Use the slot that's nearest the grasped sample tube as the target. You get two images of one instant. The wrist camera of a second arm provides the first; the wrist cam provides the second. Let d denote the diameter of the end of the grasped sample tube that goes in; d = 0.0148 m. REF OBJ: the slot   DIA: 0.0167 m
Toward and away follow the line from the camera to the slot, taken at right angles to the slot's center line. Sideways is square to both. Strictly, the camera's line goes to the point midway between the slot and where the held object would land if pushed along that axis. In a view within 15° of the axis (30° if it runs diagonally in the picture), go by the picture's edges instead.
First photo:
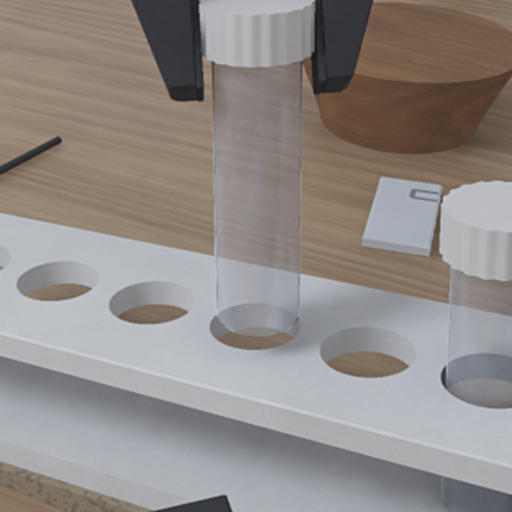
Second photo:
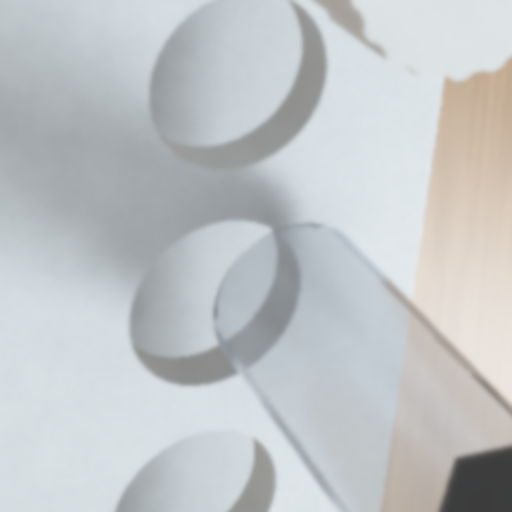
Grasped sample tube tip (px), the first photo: (258, 317)
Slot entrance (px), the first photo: (254, 325)
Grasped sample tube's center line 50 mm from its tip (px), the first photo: (256, 46)
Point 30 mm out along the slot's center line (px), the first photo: (249, 176)
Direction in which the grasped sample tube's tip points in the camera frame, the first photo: [0.04, 0.92, 0.39]
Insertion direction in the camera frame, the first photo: [0.07, 0.91, 0.42]
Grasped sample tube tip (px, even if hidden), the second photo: (287, 293)
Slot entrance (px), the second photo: (217, 304)
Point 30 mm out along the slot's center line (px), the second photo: (375, 498)
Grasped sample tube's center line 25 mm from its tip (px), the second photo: (419, 451)
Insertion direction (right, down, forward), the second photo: [-0.53, -0.31, 0.79]
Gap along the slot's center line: 5 mm
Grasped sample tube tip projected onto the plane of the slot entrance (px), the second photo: (265, 269)
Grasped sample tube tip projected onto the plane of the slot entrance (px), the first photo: (258, 340)
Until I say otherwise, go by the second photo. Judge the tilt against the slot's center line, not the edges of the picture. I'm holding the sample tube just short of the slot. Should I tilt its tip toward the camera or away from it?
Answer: Toward the camera.
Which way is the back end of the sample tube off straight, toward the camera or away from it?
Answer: Toward the camera, by 2°.
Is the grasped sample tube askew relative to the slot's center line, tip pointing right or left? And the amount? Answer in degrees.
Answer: Right, 1 degree
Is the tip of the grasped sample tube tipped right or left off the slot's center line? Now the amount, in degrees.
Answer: Right, 1 degree
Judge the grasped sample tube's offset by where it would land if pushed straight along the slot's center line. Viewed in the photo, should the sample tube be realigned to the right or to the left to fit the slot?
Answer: Left
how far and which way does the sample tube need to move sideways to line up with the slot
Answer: 5 mm left
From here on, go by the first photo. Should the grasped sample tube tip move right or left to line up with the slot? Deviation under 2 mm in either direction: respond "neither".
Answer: neither
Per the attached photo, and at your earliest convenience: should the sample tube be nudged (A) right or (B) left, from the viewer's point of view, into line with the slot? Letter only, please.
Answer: B
